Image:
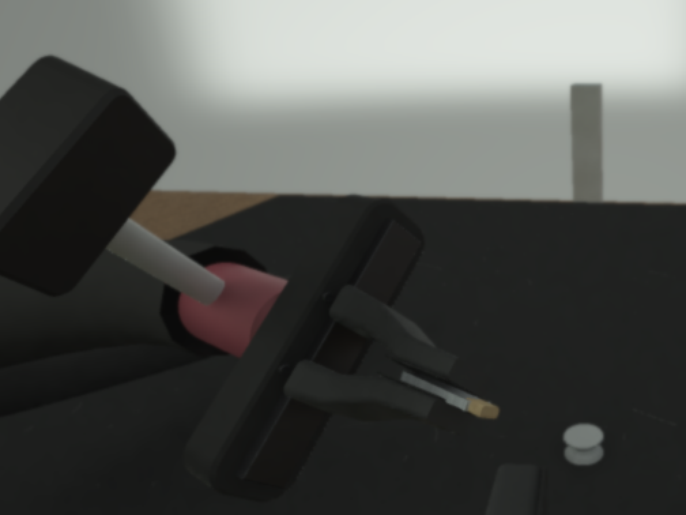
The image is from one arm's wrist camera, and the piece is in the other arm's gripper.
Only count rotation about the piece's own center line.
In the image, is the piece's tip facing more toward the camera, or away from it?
toward
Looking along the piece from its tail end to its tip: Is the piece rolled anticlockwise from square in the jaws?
no
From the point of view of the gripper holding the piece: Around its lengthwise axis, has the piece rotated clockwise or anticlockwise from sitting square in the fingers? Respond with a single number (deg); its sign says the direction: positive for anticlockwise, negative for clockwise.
-14
